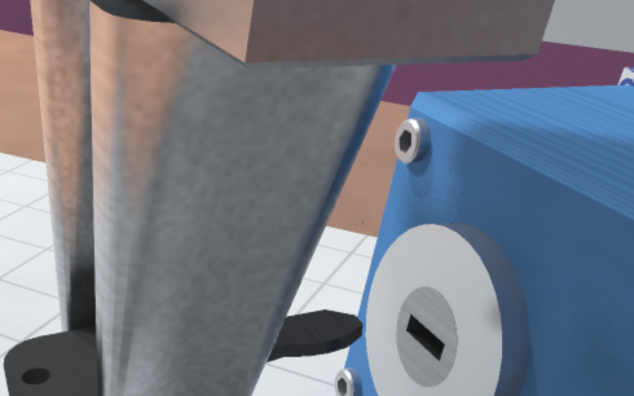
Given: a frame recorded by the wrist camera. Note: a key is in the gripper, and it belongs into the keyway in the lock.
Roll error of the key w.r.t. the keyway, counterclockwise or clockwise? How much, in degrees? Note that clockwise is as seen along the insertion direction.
0°
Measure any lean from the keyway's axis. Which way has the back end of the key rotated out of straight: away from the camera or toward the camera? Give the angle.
Away from the camera, 6°
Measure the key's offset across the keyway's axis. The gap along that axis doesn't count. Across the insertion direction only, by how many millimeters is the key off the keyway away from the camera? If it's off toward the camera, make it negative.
-1 mm
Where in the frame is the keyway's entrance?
(425, 337)
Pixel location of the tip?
(358, 325)
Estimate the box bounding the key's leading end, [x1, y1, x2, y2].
[353, 314, 363, 336]
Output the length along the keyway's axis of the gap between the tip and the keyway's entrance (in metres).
0.010 m
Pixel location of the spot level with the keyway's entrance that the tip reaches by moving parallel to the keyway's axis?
(429, 320)
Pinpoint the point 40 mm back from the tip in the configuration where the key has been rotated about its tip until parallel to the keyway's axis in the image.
(71, 344)
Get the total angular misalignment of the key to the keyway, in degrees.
9°
